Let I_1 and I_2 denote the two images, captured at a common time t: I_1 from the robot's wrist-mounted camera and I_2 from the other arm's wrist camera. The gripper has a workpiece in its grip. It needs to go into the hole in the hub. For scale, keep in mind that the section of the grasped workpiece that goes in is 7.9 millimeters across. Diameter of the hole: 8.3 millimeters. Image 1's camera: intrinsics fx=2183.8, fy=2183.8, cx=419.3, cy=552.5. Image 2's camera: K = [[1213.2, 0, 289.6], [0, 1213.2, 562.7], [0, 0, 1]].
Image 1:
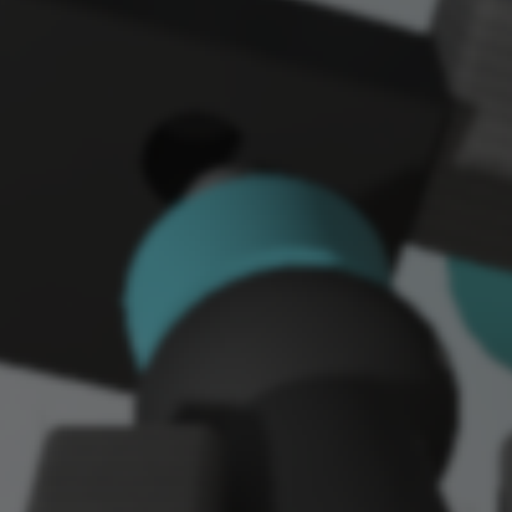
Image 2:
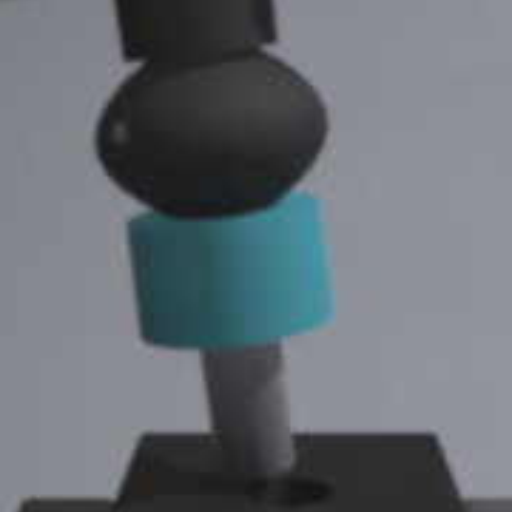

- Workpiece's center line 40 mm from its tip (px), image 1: x=318, y=484
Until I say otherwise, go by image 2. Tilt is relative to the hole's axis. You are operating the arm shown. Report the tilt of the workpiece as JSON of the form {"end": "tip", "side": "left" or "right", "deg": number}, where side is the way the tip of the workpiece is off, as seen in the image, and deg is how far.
{"end": "tip", "side": "right", "deg": 7}
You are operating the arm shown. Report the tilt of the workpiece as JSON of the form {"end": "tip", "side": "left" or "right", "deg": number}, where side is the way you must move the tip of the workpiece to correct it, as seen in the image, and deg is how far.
{"end": "tip", "side": "left", "deg": 7}
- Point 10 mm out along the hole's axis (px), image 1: x=196, y=218
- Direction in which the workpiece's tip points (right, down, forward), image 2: [0.11, 0.90, 0.41]
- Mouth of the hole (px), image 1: x=196, y=163
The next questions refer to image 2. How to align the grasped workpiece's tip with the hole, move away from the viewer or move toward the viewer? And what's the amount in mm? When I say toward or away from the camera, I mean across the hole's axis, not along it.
Toward, 2.6 mm
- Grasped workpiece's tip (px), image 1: x=232, y=214
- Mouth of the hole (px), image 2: x=290, y=491
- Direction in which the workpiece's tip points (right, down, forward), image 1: [-0.20, -0.54, 0.82]
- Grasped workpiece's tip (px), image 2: x=256, y=467
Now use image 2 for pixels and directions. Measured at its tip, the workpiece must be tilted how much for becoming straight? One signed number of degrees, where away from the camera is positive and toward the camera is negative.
-2°
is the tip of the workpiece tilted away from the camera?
yes
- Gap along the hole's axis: 1.7 mm
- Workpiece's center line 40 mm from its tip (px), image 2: x=198, y=38
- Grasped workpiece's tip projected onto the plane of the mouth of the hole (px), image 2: x=256, y=483
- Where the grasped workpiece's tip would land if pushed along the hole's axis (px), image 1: x=232, y=204
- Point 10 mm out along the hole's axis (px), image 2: x=290, y=393
